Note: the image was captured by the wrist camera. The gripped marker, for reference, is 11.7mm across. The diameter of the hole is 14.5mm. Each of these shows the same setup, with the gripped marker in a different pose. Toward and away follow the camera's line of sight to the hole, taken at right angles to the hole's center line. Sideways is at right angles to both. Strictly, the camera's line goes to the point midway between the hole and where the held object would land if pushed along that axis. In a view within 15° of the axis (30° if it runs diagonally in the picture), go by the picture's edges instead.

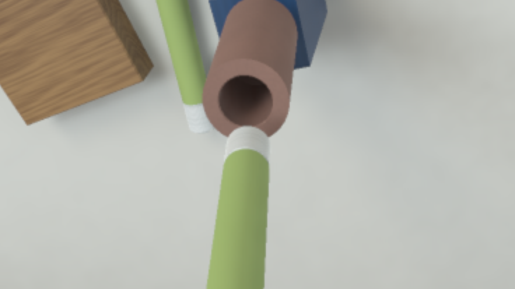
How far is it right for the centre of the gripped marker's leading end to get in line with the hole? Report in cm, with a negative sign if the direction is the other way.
-0.30

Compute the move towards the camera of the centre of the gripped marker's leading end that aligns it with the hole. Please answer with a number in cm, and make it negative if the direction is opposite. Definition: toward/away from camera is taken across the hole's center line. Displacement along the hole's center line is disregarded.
+0.69

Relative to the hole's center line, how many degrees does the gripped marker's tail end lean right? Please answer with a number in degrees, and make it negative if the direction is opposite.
+3
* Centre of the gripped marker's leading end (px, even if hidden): (248, 144)

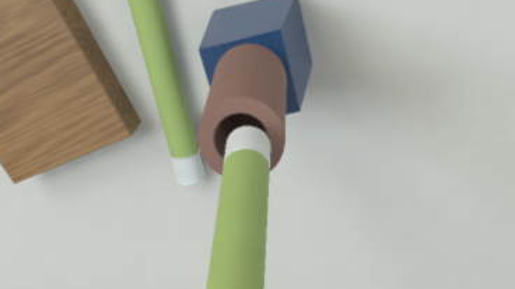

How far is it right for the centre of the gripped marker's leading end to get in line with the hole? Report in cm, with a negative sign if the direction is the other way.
-0.21

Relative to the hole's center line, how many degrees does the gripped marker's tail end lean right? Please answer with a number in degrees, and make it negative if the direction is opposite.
+1
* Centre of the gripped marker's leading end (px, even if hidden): (248, 144)

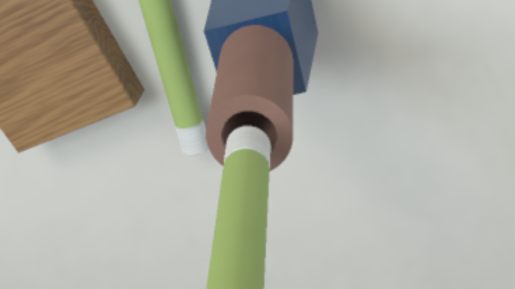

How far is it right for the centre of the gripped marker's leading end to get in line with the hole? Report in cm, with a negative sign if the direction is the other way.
0.00

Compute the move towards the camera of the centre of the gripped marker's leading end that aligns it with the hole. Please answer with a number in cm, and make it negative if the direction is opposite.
0.00

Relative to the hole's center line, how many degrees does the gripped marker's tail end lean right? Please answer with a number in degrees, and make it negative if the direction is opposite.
0
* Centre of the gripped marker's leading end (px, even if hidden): (248, 144)

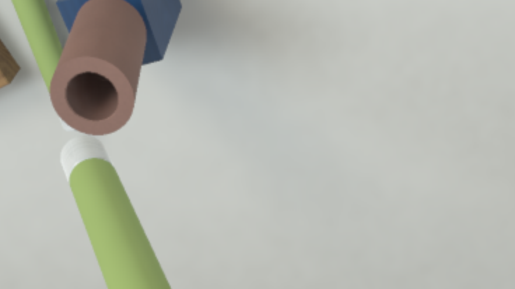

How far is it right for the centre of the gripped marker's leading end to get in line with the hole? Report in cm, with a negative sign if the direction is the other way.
-0.17

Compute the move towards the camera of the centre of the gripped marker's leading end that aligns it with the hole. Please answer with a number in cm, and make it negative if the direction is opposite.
+0.10

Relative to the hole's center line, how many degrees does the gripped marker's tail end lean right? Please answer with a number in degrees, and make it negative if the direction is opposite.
+17
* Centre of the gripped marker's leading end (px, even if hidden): (83, 155)

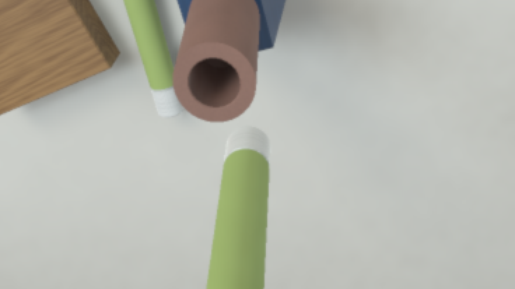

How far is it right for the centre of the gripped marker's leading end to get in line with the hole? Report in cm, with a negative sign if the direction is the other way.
-1.09

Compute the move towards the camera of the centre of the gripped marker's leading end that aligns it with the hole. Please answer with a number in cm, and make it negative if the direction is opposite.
+0.50

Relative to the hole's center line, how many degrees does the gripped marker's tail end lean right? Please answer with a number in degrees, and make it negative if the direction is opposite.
-1
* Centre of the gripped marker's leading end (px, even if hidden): (248, 144)

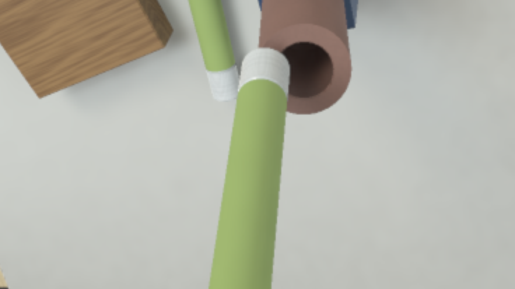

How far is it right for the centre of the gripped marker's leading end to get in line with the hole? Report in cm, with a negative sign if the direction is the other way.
+0.94

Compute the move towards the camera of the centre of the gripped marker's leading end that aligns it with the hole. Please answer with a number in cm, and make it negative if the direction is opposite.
-0.18

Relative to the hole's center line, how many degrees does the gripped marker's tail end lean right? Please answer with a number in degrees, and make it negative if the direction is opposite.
-2
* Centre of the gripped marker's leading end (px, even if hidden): (266, 66)

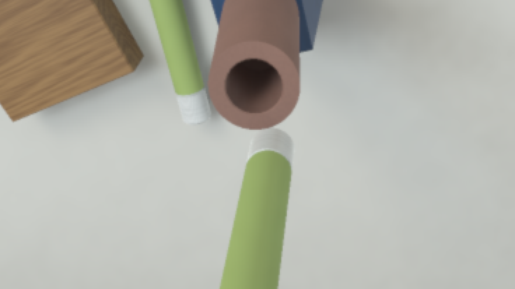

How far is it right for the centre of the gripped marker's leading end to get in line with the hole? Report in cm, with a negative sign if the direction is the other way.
-0.58

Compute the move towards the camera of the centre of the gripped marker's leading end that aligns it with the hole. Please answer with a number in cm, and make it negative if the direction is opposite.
+1.45

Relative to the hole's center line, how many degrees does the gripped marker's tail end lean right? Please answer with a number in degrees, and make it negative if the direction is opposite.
-3
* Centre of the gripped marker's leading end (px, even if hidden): (272, 146)

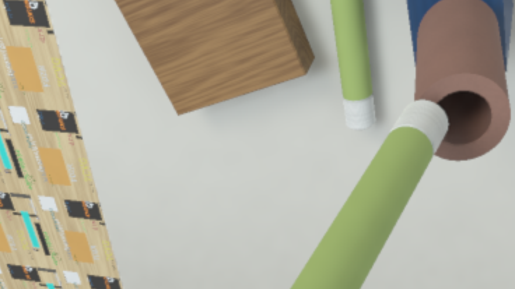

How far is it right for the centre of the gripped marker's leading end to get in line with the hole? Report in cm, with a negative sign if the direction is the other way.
+0.85

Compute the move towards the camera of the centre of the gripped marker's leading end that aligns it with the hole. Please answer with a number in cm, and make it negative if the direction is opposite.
-0.19

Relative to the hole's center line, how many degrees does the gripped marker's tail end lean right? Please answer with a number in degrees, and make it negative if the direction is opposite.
-17
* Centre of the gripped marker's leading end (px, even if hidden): (426, 119)
